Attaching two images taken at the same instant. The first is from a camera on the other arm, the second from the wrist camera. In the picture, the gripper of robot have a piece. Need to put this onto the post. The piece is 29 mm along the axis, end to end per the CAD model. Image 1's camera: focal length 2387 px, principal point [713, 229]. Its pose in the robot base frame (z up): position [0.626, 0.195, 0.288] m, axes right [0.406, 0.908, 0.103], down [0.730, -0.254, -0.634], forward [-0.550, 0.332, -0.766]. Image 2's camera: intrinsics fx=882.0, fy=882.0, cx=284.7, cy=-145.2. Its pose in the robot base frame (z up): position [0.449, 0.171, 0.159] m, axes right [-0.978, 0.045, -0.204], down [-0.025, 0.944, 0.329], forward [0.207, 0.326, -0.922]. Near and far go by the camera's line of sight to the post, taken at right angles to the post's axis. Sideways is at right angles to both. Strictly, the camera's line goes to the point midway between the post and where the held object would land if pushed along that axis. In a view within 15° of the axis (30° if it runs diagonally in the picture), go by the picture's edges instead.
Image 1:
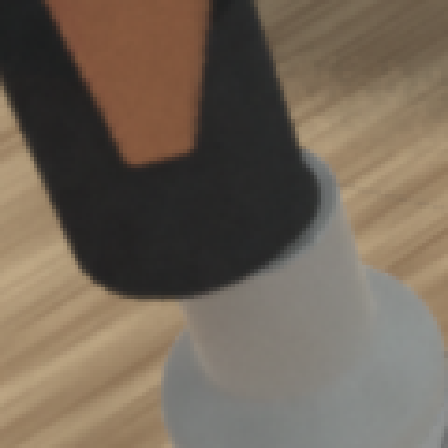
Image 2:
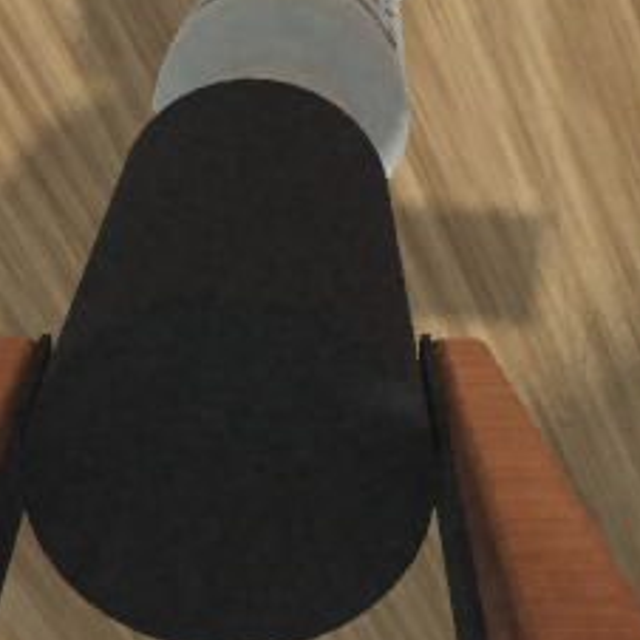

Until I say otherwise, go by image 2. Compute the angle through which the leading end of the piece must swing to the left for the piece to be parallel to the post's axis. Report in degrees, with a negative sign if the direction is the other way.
-4
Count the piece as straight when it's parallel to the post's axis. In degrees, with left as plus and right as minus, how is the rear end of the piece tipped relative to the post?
-4°
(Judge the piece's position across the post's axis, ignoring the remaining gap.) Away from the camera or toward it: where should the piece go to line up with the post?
Away from it
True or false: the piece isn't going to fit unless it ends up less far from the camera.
False
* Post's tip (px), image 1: [244, 206]
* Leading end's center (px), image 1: [192, 215]
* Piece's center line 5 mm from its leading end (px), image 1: [179, 179]
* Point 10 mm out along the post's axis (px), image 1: [221, 138]
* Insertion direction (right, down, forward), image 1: [0.09, 0.67, 0.74]
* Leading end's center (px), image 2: [253, 203]
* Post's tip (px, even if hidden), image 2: [252, 248]
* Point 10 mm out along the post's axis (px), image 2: [237, 321]
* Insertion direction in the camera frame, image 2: [0.09, -0.18, 0.98]
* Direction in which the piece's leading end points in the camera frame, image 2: [0.02, -0.18, 0.98]
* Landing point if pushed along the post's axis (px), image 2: [255, 198]
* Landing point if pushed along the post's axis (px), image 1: [194, 221]
